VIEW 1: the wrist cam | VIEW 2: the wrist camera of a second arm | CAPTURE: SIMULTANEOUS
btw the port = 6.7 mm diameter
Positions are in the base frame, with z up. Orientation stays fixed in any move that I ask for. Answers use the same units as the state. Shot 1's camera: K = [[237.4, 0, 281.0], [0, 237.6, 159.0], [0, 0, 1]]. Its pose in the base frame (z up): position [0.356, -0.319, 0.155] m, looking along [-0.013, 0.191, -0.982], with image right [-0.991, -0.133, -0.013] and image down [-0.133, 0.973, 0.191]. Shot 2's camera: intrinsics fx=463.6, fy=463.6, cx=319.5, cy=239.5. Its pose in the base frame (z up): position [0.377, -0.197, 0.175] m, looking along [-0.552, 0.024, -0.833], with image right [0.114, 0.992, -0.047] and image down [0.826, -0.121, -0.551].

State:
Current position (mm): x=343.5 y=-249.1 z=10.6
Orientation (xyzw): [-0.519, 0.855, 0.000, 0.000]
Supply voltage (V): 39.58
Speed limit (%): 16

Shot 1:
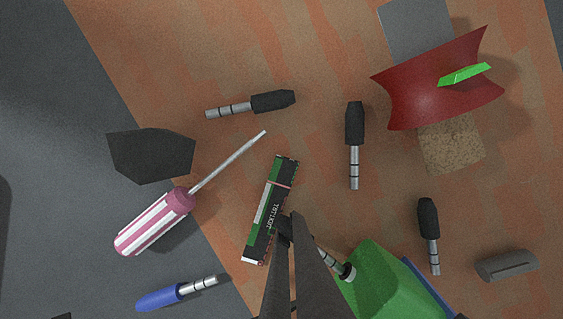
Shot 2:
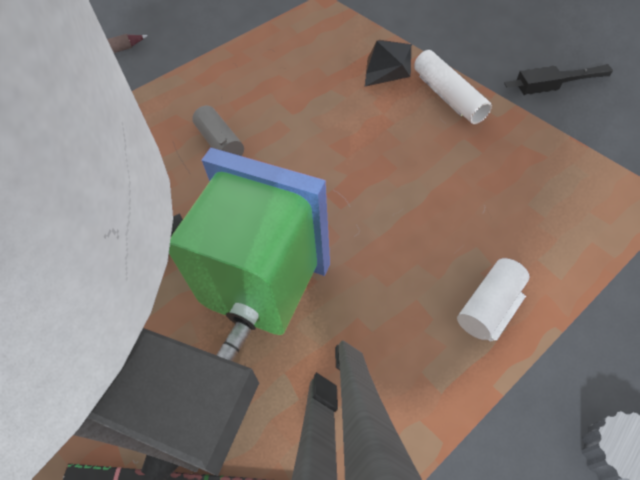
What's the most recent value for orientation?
[-0.519, 0.855, 0.000, 0.000]
